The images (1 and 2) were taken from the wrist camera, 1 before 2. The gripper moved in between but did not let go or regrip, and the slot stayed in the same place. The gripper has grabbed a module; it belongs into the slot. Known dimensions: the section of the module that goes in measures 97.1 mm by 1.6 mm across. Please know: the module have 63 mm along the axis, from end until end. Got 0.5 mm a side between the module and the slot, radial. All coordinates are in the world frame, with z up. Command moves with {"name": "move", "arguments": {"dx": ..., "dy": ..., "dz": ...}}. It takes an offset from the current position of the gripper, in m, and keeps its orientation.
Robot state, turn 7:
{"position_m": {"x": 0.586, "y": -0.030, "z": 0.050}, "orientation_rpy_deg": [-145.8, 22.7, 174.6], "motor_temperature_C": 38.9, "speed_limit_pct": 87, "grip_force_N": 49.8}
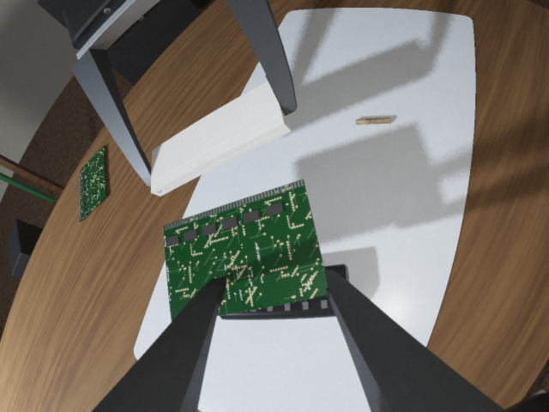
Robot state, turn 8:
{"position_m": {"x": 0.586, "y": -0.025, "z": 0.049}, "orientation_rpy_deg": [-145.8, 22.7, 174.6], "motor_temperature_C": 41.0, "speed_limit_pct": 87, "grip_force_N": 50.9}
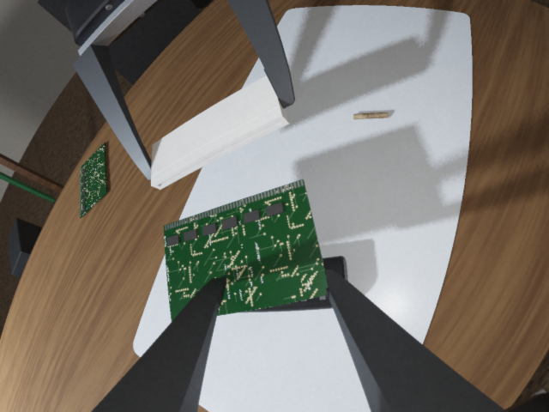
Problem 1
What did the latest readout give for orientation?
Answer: [-145.8, 22.7, 174.6]

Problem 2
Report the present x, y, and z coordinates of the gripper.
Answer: {"x": 0.586, "y": -0.025, "z": 0.049}
